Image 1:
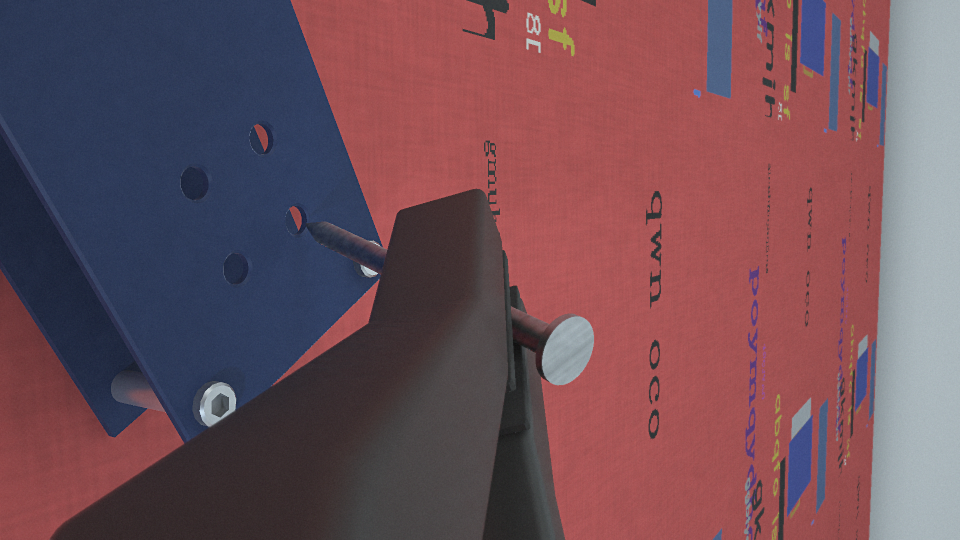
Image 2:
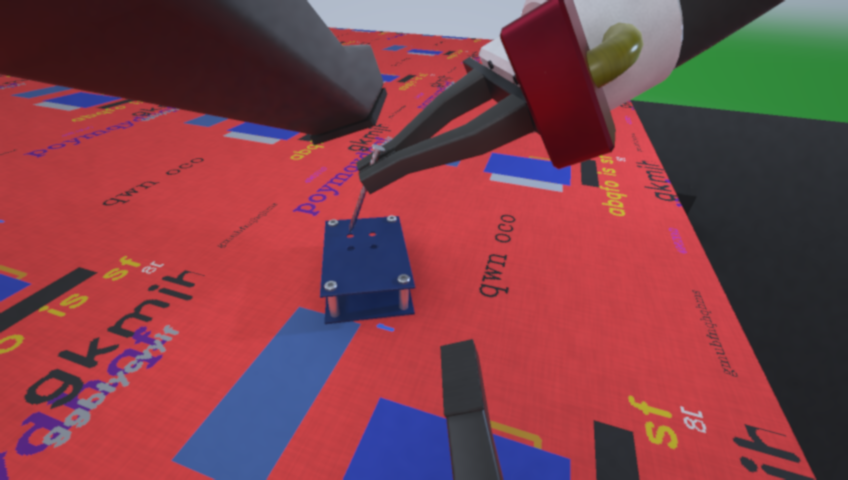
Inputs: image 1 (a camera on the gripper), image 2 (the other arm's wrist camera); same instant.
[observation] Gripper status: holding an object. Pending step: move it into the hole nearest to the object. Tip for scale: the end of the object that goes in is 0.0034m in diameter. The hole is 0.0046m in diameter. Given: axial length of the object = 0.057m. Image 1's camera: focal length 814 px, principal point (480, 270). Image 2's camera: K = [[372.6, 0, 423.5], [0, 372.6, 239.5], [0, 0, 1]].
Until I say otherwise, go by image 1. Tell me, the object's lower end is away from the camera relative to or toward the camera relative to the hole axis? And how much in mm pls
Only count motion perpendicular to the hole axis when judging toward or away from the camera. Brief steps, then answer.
Image 1: leading end at (306, 224), hole at (298, 220)
Image 2: leading end at (349, 232), hole at (350, 235)
Let g be the gap along the axis, d the offset away from image 1's camera, and s the offset downward in image 1
s ≈ 0.6 mm
In image 1 it looks 1.3 mm out along the axis: 0.71 g + 0.71 d = 1.3
In image 2 it looks 0.0 mm across the axis (right is positive): -0.83 d + 0.55 s = 0.0
Solving: g = 1.4 mm, d = 0.4 mm
=> Away, 0.4 mm
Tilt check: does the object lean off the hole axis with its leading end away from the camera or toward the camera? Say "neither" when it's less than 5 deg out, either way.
Away
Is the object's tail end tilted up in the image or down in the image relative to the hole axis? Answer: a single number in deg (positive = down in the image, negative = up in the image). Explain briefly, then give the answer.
Leading end at (306, 224)
50 mm back along its center line: (523, 329)
If it were straight, that would be at (605, 231)
The difference has a component of 94.0 px down in the image
At about 8.6 px/mm, that's 94.0 / 8.6 = 10.9 mm
Its tail end leans asin(10.9 / 50) = 13° that way, so its leading end points up in the image
=> 13
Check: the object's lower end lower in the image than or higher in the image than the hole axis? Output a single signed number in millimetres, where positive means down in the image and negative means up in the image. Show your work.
Leading end at (306, 224), hole at (298, 220)
Gap along the axis ≈ 1.5 mm
Pushed straight in, it lands at (299, 224)
Its miss has a component of 4.1 px down in the image
Scale that way ≈ 6.44 px/mm
Offset = 4.1 / 6.44 = 0.6 mm
=> 0.6
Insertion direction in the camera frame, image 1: [-0.84, -0.05, 0.54]
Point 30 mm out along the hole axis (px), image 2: (345, 192)
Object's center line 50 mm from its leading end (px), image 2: (374, 159)
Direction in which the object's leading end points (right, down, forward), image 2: [-0.37, 0.81, 0.45]
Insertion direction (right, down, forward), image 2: [-0.03, 0.81, 0.58]
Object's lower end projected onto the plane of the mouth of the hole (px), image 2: (350, 234)
